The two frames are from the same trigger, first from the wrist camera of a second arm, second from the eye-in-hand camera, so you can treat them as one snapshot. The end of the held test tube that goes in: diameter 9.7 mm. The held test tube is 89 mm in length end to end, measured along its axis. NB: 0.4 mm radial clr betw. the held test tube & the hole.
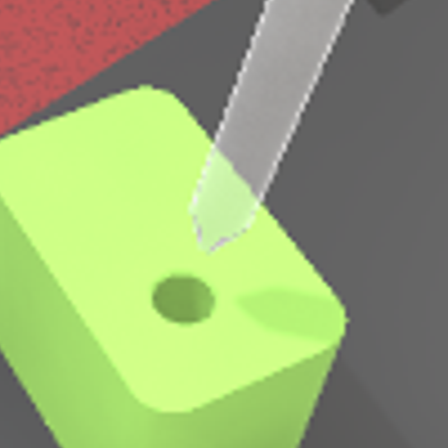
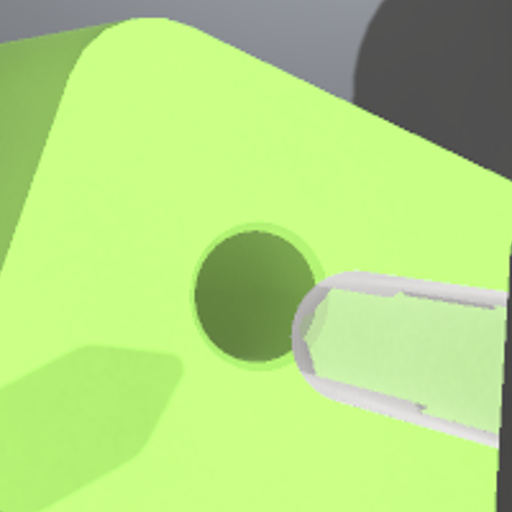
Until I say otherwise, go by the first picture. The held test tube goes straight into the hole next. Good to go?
Not yet. Swing the held test tube's rear end 7° to the left, pivoting on its leading end. Shift the held test tube 0.0020 m to the left and 0.0013 m toward the viewer. Then push it straight in.
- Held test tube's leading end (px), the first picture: (207, 246)
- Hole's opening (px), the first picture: (184, 296)
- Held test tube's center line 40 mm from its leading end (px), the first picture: (283, 62)
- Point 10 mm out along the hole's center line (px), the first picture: (192, 258)
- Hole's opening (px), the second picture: (260, 297)
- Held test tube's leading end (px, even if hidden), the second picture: (314, 328)
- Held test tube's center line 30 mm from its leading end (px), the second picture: (474, 363)
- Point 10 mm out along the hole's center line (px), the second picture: (316, 300)
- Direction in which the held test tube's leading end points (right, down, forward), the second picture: [-0.51, -0.15, 0.84]
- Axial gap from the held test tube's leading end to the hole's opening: 0.0120 m
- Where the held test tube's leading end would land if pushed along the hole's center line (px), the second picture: (247, 322)
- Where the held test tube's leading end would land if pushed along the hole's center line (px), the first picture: (197, 292)
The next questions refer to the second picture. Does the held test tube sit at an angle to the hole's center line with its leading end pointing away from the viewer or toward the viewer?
Away
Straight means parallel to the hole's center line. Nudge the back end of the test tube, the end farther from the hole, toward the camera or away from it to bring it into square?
Away from it
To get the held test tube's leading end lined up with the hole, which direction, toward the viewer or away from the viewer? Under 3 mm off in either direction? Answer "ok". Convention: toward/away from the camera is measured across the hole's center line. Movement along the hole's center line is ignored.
ok
